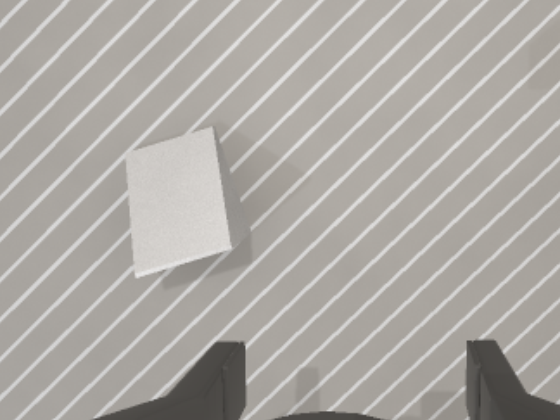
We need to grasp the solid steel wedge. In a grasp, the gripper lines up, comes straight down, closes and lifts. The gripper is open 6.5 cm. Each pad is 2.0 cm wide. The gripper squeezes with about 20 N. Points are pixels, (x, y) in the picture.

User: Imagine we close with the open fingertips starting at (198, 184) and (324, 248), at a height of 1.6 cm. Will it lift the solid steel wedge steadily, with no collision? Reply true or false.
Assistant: false
